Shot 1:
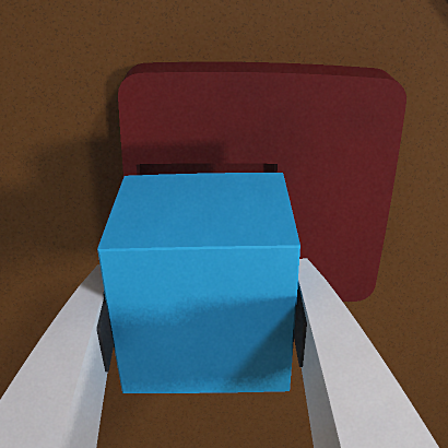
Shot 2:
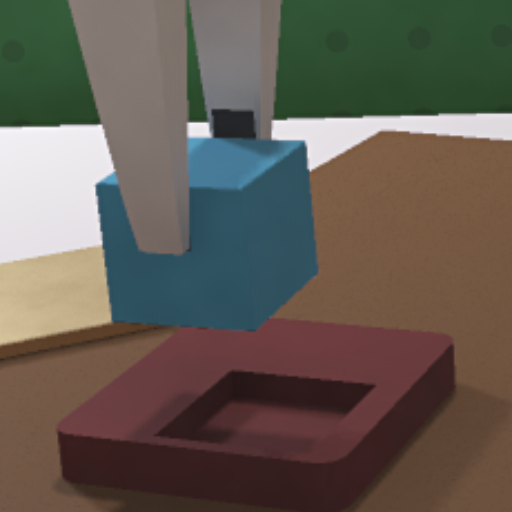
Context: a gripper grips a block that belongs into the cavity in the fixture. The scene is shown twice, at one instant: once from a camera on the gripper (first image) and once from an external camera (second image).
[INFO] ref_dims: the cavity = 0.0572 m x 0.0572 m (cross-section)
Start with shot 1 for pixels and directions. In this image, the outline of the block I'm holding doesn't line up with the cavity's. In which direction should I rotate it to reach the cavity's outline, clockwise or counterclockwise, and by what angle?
Clockwise, 2°.
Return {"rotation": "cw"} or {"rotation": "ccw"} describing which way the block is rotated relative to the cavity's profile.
{"rotation": "ccw"}
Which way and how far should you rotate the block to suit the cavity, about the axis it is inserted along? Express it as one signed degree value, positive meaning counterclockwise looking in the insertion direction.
-2°
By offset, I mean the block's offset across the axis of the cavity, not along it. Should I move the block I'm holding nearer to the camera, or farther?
I should move it farther.
